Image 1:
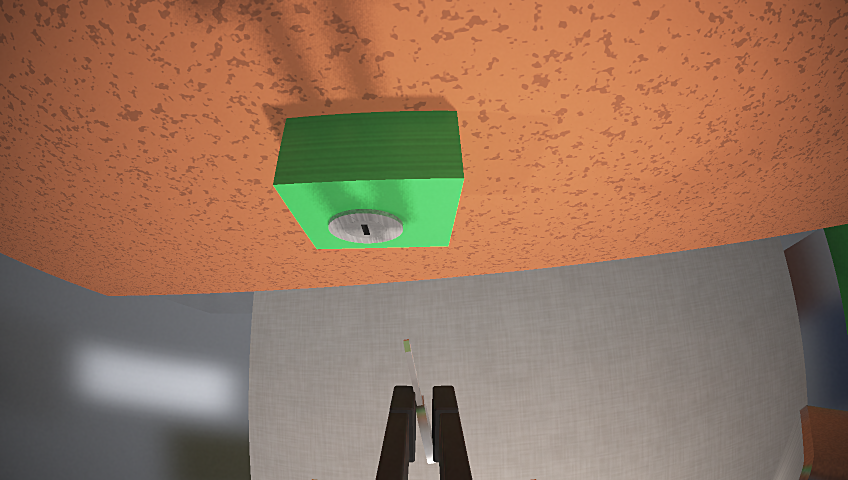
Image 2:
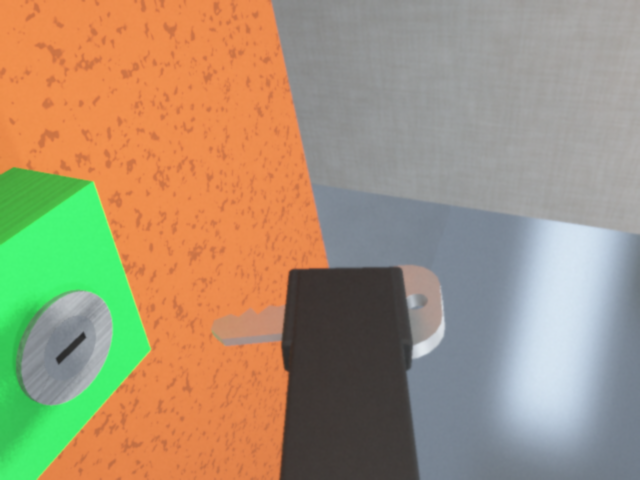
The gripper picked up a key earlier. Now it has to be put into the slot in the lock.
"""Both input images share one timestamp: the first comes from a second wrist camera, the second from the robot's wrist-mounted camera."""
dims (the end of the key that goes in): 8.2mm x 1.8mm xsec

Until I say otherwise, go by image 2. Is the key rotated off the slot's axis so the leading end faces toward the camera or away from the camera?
Toward

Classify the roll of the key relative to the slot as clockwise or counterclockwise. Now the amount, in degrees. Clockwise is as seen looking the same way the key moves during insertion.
1 degree counterclockwise

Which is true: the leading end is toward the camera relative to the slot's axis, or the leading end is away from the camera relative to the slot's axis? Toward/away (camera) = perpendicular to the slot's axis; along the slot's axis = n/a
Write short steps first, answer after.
Image 2: leading end at (214, 328), slot at (71, 347)
Image 1: leading end at (406, 340), slot at (365, 229)
Let g be the gap along the axis, d the offset away from image 2's camera, and s the offset downward in image 2
s ≈ -11.6 mm
In image 2 it looks 21.9 mm out along the axis: 0.75 g + 0.66 d + 0.04 s = 21.9
In image 1 it looks 13.2 mm across the axis (right is positive): -0.72 d - 0.7 s = 13.2
Solving: g = 36.0 mm, d = -7.1 mm
Answer: Toward

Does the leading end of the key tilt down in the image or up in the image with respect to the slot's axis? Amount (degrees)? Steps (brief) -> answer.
Leading end at (214, 328)
30 mm back along its center line: (372, 312)
If it were straight, that would be at (365, 369)
The difference has a component of 57.7 px up in the image
At about 5.85 px/mm, that's 57.7 / 5.85 = 9.9 mm
Its tail end leans asin(9.9 / 30) = 19° that way, so its leading end points down in the image
Answer: 19 degrees down
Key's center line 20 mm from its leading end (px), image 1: (418, 398)
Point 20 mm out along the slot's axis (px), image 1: (364, 288)
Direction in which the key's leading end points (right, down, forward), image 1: [-0.20, -0.98, 0.08]
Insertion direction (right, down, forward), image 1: [-0.03, -0.93, 0.37]
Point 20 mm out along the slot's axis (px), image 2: (145, 371)
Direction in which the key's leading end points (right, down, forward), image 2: [-0.96, 0.13, 0.23]
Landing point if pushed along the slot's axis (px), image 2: (69, 288)
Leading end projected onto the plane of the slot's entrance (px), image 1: (404, 234)

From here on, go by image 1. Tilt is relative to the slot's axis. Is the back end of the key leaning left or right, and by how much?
Right, 11°

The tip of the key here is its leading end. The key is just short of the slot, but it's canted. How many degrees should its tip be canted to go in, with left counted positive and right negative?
-11°
